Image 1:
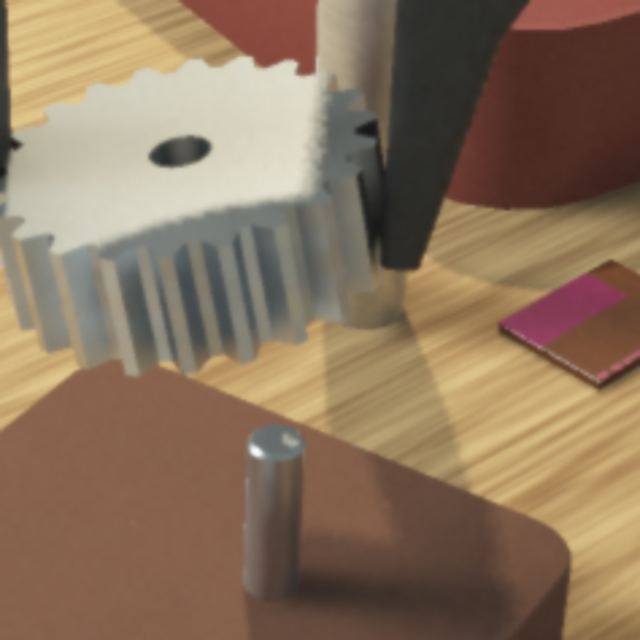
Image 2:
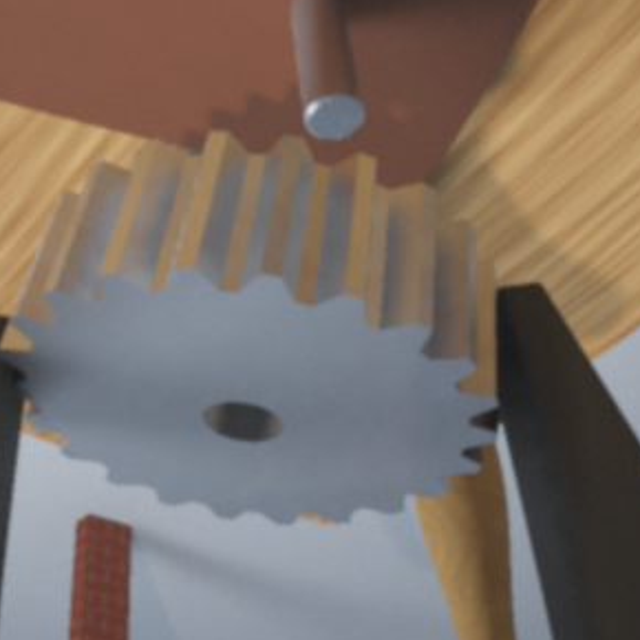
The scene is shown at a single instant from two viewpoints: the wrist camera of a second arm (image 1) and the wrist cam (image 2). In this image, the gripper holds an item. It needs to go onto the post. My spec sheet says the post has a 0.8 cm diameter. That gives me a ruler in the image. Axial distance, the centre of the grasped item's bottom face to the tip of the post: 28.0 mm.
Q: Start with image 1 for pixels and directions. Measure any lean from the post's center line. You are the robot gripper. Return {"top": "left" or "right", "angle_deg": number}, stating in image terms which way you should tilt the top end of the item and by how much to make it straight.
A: {"top": "right", "angle_deg": 11}
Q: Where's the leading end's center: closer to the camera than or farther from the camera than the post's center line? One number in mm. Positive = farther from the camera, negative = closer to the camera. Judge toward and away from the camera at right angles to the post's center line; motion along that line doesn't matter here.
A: 1
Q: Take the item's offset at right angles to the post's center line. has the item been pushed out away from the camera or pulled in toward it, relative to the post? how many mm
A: pushed out away from the camera, 1 mm
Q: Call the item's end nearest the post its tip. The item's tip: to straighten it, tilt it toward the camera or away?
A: Away, by 2°.
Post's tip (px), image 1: [276, 439]
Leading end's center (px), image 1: [203, 263]
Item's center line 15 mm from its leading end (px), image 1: [183, 165]
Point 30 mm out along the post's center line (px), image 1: [283, 257]
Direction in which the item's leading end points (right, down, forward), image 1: [0.13, 0.85, 0.51]
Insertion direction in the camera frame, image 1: [-0.06, 0.85, 0.52]
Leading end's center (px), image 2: [266, 294]
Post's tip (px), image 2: [334, 120]
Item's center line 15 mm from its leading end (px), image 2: [246, 405]
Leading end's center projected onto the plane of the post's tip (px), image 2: [255, 128]
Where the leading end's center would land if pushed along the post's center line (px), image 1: [200, 432]
